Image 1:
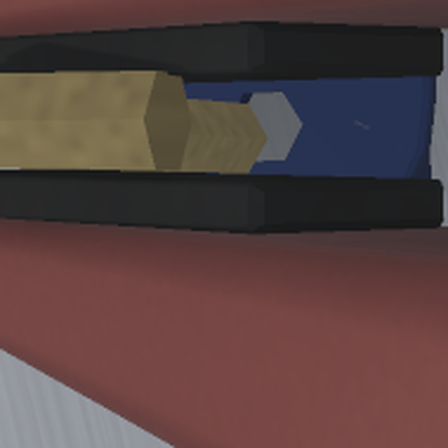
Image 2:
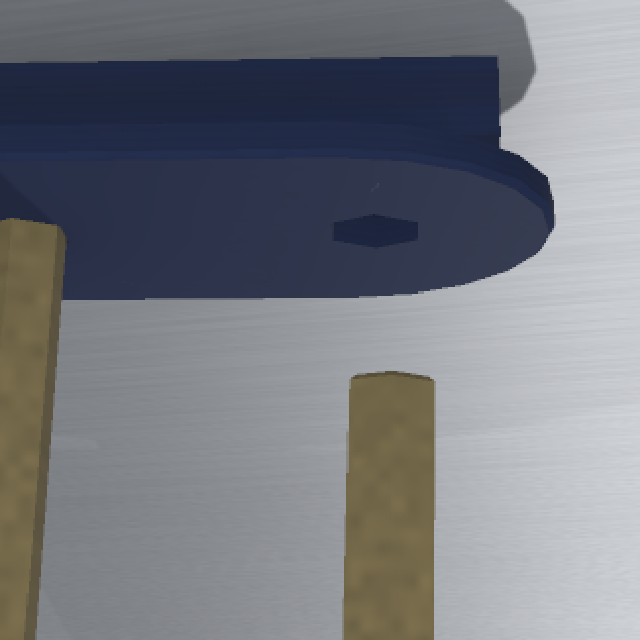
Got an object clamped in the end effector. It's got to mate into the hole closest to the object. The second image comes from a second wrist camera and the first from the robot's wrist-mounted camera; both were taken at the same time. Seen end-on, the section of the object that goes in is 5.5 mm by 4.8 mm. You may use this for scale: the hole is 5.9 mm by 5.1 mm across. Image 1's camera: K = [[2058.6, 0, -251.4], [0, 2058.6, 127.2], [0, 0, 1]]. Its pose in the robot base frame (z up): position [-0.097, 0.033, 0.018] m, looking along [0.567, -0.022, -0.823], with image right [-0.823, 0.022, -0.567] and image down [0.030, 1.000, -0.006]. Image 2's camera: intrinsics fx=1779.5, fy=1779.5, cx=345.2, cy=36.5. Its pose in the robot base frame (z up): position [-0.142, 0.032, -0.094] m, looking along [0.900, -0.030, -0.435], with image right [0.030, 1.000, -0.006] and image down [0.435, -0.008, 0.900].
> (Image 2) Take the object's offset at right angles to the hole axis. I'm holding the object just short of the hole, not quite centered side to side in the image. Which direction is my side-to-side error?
Rightward.
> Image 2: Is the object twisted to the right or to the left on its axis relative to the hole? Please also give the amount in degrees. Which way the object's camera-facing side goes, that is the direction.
right, 3°
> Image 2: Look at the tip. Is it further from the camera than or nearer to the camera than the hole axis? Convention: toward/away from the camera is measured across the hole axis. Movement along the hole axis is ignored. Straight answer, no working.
nearer
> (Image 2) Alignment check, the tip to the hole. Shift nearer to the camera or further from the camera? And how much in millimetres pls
further, 1.2 mm
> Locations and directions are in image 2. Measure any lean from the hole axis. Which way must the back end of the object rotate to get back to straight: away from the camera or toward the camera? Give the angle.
Toward the camera, 2°
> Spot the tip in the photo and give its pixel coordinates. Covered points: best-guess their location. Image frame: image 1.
x=232, y=138
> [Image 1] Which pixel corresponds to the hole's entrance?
x=264, y=126
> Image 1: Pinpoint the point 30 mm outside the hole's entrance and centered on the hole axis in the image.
x=88, y=123
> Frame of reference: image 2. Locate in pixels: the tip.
x=391, y=380
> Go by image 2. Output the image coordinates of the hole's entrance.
x=375, y=231
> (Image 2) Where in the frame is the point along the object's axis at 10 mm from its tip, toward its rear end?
x=389, y=563
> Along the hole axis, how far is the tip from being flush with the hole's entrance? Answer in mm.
9.3 mm
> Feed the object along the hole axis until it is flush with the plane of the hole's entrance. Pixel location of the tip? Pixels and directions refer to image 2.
x=390, y=224
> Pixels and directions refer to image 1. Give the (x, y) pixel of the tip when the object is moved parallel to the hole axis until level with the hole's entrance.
x=279, y=138
